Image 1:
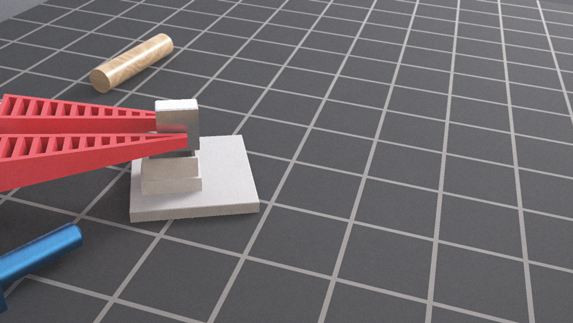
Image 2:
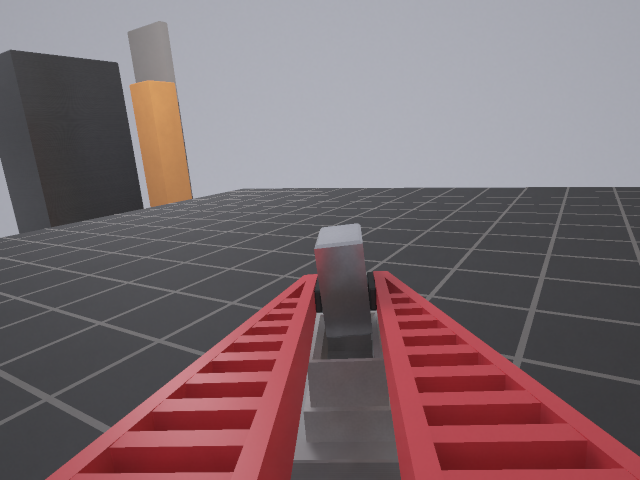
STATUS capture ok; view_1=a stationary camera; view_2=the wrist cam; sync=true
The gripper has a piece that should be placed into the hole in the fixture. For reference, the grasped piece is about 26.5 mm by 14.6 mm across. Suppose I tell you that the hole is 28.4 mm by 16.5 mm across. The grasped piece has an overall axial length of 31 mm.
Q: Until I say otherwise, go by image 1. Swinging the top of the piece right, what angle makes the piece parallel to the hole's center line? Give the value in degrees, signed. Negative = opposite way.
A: 0

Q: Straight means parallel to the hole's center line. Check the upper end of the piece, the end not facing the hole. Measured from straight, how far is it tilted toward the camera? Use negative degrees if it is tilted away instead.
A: -3°

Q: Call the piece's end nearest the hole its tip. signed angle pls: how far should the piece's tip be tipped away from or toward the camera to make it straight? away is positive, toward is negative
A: +3°
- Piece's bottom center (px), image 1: (178, 146)
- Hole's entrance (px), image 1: (169, 149)
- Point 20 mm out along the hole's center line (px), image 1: (167, 123)
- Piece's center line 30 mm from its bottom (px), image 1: (176, 105)
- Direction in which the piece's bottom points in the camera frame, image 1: [-0.05, 0.86, 0.50]
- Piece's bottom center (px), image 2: (349, 319)
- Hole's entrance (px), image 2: (347, 333)
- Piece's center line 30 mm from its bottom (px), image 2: (339, 235)
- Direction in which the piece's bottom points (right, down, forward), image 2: [0.13, 0.96, 0.23]
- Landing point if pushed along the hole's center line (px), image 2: (350, 325)
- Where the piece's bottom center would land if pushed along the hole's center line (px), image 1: (178, 149)
